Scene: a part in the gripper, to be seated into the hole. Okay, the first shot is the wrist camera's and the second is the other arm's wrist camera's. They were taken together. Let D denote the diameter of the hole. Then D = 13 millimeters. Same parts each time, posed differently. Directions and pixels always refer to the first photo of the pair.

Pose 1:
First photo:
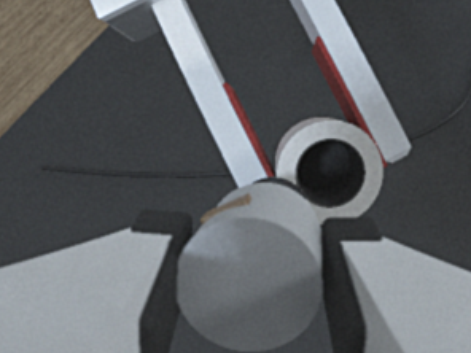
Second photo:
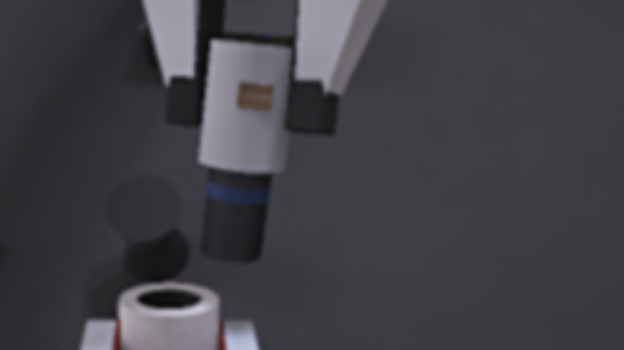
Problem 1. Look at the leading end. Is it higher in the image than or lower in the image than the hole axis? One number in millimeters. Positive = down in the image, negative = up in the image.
5

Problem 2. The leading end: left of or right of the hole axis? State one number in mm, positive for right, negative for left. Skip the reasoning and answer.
-11

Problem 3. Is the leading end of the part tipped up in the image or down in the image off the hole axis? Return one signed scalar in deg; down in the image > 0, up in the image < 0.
-2

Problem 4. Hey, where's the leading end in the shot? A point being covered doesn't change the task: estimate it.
(273, 210)

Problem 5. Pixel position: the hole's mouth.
(330, 173)

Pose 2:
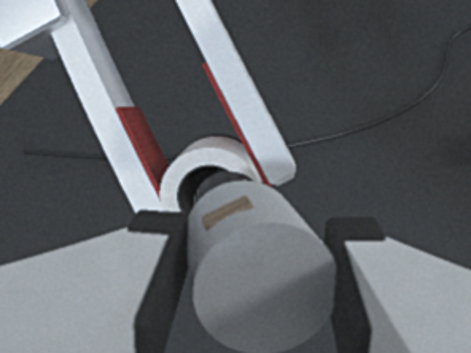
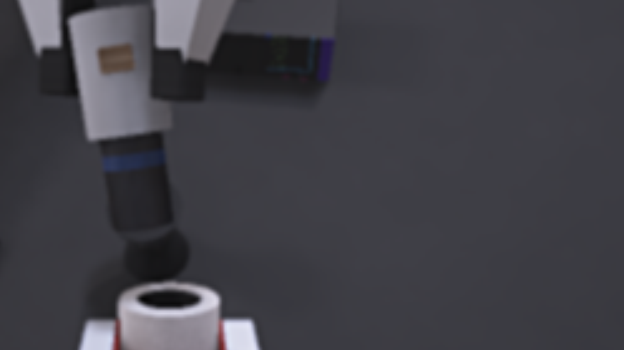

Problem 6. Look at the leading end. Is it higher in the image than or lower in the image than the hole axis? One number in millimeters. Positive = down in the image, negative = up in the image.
-2

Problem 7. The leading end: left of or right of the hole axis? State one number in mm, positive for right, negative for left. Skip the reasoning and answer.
5

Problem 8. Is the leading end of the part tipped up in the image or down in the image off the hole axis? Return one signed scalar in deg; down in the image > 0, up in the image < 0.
-1

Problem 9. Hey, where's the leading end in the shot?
(228, 204)

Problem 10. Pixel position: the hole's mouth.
(210, 197)

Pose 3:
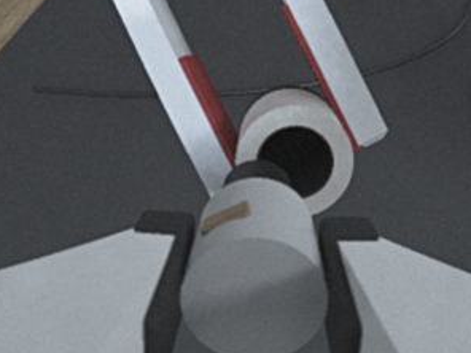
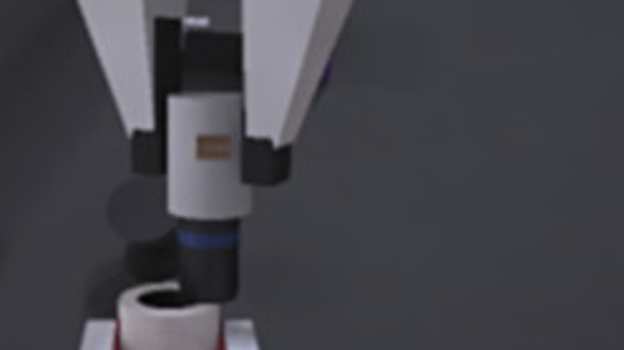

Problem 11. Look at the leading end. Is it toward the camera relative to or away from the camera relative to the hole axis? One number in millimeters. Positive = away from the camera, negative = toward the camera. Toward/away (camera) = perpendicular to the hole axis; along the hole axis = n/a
5

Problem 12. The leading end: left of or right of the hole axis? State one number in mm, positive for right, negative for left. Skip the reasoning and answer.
-7

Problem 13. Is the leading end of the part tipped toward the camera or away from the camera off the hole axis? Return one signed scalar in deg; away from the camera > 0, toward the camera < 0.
0

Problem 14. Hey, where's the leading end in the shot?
(257, 192)

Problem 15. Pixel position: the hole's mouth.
(294, 163)

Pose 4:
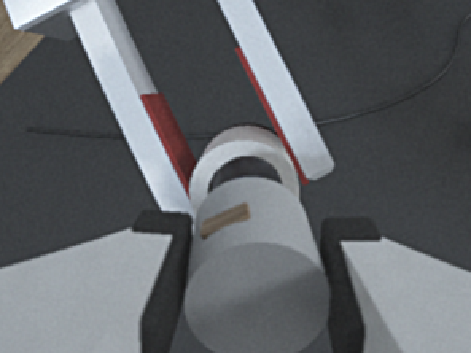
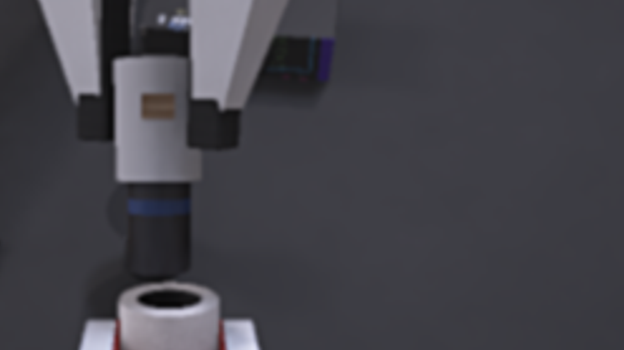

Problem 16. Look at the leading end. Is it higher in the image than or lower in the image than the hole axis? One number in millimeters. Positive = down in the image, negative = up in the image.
-3

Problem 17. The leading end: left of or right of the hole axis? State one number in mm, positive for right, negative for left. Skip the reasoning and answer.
1

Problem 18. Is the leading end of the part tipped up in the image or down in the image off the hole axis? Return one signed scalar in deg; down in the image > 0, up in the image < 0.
-6

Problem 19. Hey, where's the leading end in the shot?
(246, 187)

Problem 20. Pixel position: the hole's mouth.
(244, 193)

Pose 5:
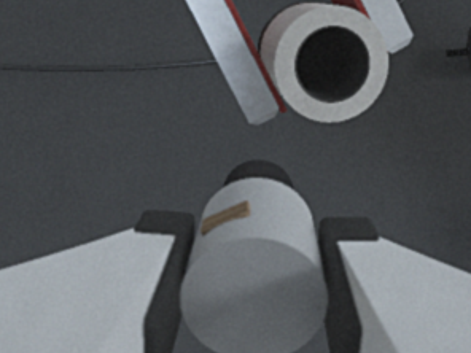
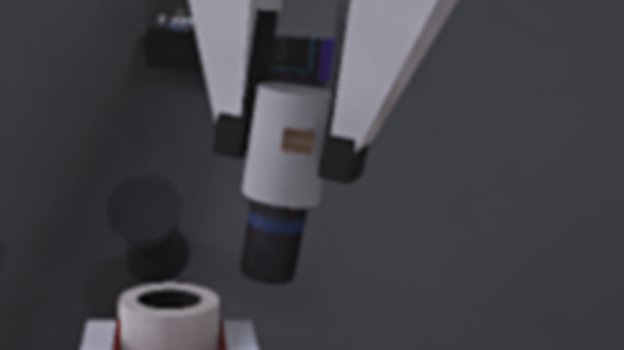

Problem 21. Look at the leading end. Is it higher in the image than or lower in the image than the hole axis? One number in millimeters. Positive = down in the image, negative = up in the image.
23

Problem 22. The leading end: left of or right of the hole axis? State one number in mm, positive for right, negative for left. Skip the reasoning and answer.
-13

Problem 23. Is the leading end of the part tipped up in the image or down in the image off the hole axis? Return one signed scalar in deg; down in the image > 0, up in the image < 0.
1

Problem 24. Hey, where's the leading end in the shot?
(258, 192)

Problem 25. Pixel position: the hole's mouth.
(332, 64)

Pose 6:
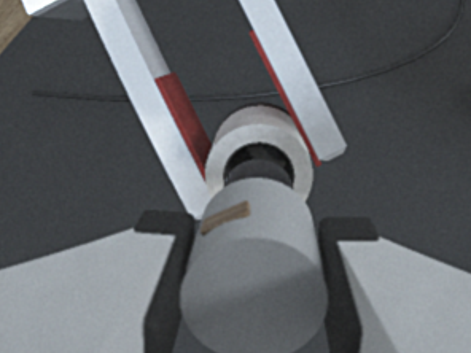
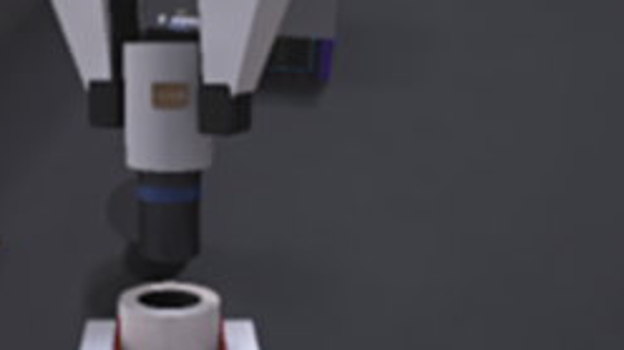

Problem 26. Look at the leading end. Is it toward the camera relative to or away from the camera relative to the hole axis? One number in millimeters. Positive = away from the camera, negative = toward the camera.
0

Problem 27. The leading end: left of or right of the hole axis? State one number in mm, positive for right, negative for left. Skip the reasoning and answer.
0

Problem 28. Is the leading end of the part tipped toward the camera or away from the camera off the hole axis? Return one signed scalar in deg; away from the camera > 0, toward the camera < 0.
0

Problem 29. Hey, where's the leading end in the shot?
(258, 192)

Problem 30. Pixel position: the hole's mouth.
(258, 176)
